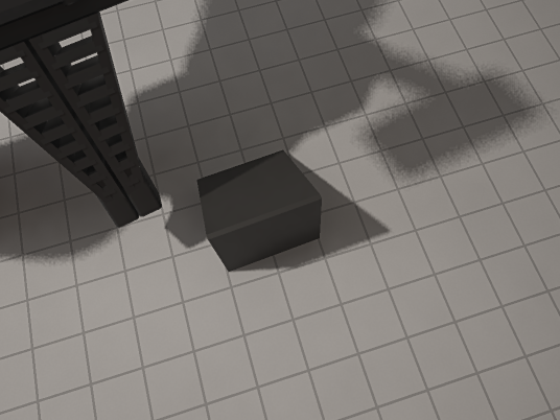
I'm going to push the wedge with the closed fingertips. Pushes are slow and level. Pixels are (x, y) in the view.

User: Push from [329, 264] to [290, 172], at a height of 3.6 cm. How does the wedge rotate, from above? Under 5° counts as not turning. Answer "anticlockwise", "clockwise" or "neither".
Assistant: anticlockwise
